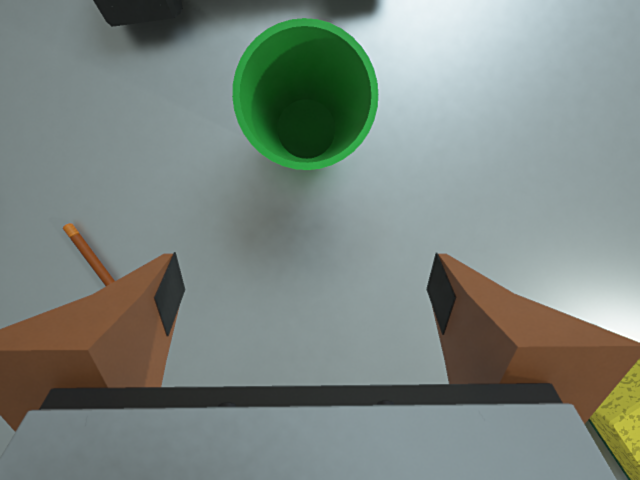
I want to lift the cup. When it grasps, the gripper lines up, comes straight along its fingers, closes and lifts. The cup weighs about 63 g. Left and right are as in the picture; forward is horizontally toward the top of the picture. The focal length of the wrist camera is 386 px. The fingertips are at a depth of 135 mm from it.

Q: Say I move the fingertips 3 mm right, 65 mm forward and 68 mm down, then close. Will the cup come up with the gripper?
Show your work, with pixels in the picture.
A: Open fingertips: (226, 116) and (398, 118)
Their height above the table: 93 mm
Way in: clear.
The fingers overlap it by 14 mm from their tips.
Width at the pads: 68 mm
Once gripped, the pads press on it about 10° from head-on.
Weight: about 63 g
Center of mass: (306, 117)
The pads can hold that.
Answer: Yes
